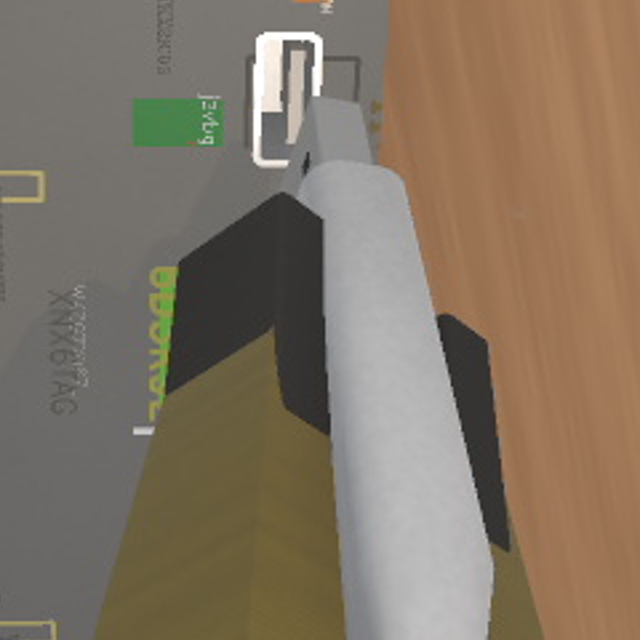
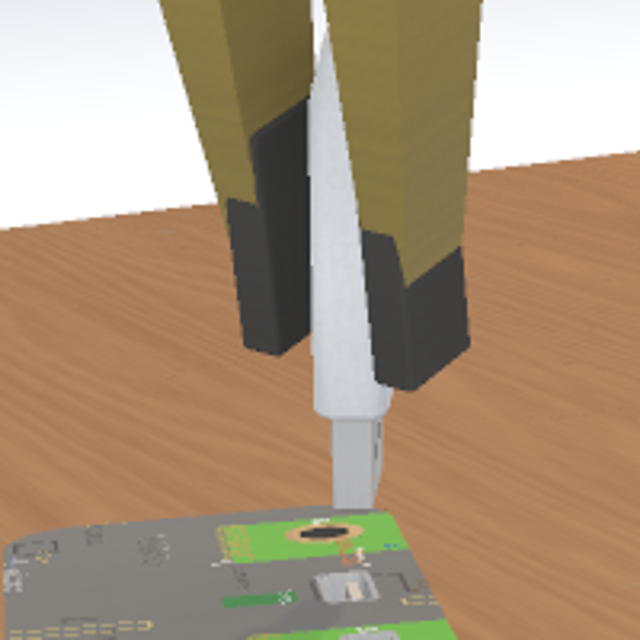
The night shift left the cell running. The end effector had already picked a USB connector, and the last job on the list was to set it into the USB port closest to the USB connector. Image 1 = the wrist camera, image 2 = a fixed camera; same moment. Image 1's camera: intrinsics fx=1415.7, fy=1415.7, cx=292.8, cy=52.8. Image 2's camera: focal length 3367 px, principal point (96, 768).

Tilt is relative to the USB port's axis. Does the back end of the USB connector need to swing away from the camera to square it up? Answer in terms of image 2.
Yes
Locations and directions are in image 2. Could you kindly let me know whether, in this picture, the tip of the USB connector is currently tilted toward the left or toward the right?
The tip is tilted toward the left.
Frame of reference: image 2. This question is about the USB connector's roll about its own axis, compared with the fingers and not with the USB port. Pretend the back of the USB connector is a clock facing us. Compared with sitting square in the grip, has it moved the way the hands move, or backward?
It has moved backward, 30°.
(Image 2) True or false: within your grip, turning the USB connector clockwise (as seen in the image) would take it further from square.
False
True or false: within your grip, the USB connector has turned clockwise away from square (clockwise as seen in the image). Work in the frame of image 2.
False
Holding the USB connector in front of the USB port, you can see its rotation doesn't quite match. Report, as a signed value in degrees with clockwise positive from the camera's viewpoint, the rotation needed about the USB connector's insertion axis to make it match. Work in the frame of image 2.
-12 degrees
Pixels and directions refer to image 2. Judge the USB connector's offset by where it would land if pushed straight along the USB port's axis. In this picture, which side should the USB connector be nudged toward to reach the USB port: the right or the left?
It should be nudged toward the left.
